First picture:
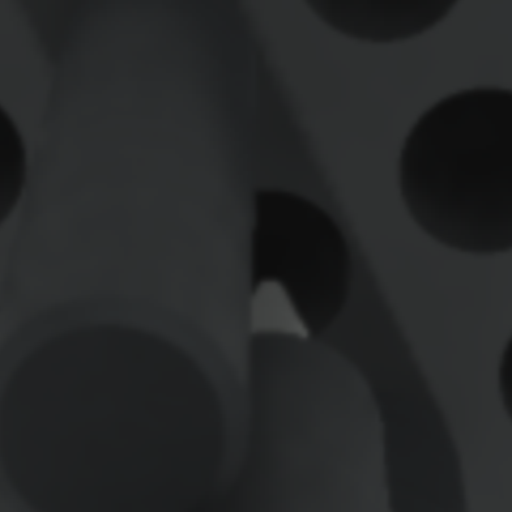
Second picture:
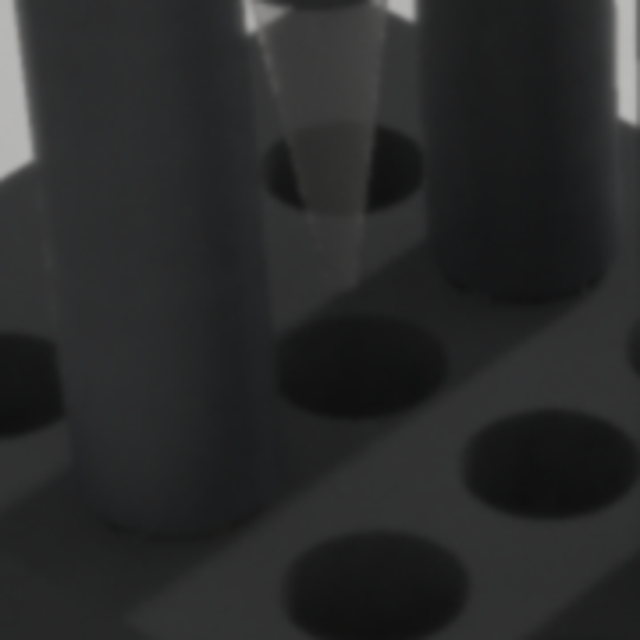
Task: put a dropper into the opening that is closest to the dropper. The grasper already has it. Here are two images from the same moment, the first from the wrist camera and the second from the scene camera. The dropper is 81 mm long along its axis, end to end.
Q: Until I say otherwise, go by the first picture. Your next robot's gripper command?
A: It's lined up and straight, so slide it straight in.
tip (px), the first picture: [269, 293]
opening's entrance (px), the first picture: [265, 271]
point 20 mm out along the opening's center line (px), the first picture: [264, 389]
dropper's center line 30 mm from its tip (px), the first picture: [270, 491]
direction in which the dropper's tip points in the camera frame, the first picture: [0.00, -0.35, 0.94]
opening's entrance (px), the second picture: [359, 366]
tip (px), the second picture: [340, 283]
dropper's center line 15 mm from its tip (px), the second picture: [324, 63]
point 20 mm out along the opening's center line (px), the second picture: [338, 78]
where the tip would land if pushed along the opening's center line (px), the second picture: [346, 366]
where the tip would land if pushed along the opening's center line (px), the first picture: [270, 261]

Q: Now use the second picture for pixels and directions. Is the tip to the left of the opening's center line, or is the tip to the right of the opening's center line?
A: left
